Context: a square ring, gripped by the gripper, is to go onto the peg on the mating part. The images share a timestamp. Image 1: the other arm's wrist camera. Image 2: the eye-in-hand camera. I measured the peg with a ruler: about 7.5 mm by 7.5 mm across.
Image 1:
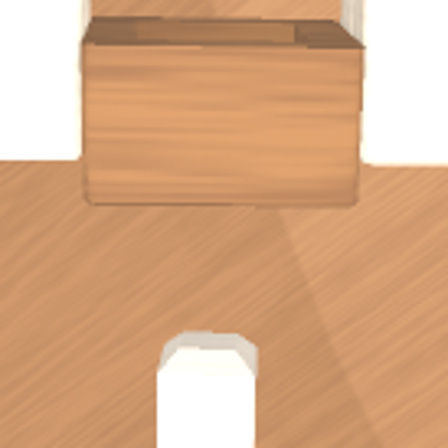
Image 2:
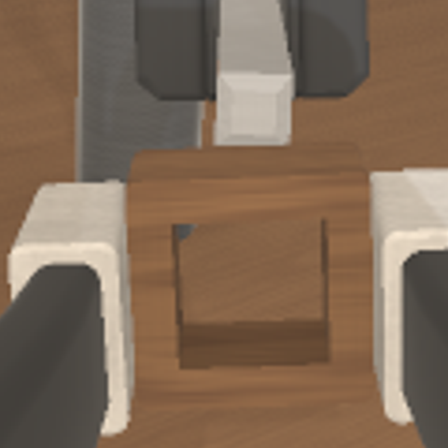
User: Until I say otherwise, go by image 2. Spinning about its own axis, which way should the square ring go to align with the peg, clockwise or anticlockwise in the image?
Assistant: It should go clockwise.

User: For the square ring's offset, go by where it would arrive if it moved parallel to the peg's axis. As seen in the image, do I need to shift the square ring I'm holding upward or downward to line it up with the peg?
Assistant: upward

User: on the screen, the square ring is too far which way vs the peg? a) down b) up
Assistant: a

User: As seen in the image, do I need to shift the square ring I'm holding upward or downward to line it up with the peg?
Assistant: upward
